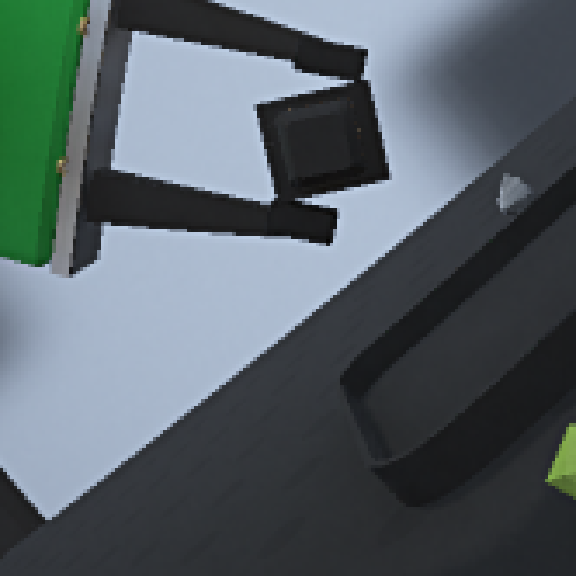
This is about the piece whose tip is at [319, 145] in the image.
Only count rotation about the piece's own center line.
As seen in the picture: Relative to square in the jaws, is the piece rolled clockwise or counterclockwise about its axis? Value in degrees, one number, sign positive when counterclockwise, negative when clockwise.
23
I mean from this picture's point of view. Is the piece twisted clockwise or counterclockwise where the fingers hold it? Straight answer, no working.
Counterclockwise
